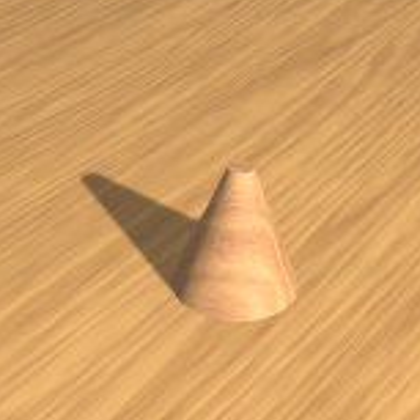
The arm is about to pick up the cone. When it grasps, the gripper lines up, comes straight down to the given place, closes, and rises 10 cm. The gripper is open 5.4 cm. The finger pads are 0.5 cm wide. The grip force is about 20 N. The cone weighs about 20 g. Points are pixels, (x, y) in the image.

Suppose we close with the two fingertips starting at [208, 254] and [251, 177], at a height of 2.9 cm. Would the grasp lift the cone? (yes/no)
yes
